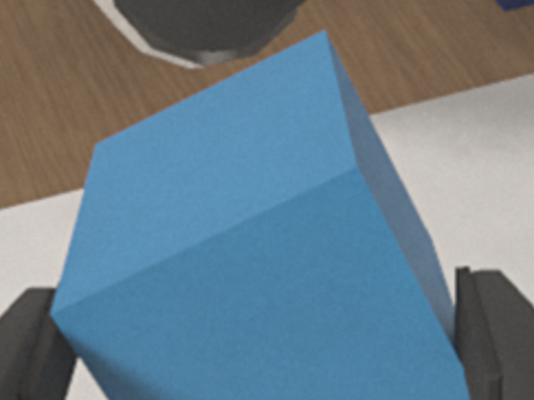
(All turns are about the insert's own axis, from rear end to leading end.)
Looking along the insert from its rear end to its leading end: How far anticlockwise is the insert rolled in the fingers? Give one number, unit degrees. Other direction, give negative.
25

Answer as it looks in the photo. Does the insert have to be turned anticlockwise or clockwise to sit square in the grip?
Clockwise

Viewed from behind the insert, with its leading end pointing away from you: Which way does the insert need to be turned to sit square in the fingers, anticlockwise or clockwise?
Clockwise
